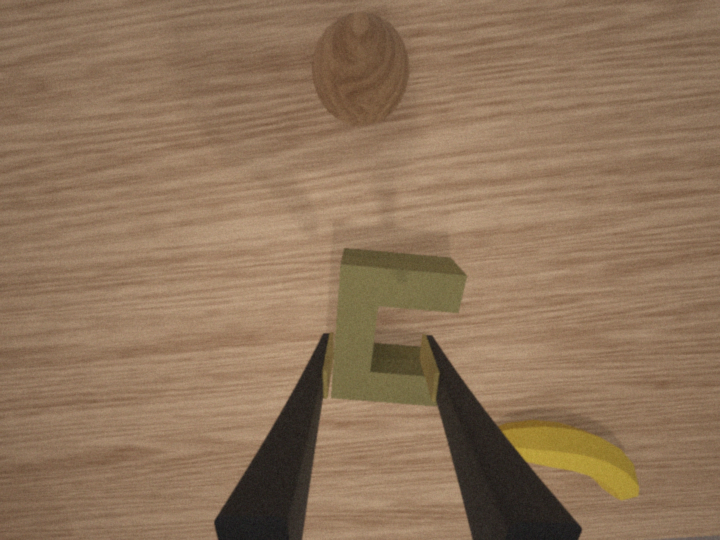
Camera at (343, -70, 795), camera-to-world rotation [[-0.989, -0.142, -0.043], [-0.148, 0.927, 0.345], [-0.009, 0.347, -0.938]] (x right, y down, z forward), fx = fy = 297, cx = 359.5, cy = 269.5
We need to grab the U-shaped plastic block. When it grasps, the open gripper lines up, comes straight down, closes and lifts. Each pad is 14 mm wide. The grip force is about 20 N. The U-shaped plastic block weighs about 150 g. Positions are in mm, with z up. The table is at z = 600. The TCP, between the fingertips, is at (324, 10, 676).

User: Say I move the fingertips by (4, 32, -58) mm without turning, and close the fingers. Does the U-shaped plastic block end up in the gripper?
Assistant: Yes
